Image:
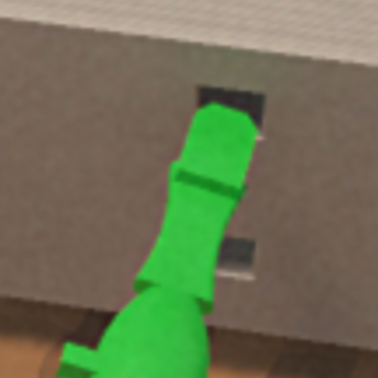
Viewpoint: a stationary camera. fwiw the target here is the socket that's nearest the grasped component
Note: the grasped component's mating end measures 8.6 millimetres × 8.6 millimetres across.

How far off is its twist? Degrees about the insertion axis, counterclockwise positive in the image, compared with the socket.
-11
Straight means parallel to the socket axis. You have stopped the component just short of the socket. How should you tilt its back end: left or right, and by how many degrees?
Right, 4°
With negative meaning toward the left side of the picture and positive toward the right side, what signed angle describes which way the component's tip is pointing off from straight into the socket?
+4°
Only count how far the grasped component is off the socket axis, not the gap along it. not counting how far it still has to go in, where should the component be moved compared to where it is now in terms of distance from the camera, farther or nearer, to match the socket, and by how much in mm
farther, 2 mm
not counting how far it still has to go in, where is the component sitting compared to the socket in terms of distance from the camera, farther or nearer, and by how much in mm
nearer, 2 mm
